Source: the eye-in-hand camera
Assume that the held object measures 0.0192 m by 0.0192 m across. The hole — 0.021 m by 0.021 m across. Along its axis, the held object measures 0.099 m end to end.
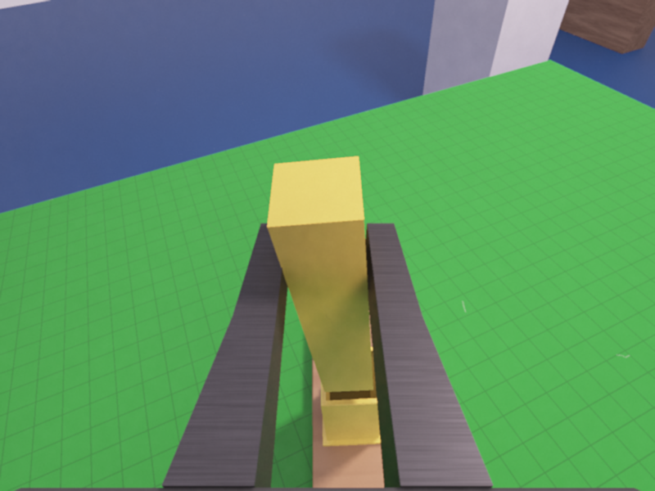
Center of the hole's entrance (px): (350, 374)
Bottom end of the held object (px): (347, 367)
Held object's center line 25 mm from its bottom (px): (343, 340)
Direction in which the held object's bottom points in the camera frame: [0.11, 0.62, 0.78]
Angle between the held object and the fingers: 82 degrees
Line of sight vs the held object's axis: 22 degrees
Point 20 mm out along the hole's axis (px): (349, 352)
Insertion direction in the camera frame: [0.05, 0.68, 0.73]
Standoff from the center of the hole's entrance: 8 mm
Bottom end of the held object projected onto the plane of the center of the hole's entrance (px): (348, 375)

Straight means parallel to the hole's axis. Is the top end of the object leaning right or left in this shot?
Left.

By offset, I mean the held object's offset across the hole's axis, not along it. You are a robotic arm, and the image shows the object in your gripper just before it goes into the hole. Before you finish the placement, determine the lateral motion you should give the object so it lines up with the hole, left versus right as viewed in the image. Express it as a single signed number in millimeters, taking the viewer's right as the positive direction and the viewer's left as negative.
+1 mm

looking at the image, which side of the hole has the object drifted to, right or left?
left

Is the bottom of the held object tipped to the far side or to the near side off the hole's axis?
Far side
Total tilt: 5 degrees
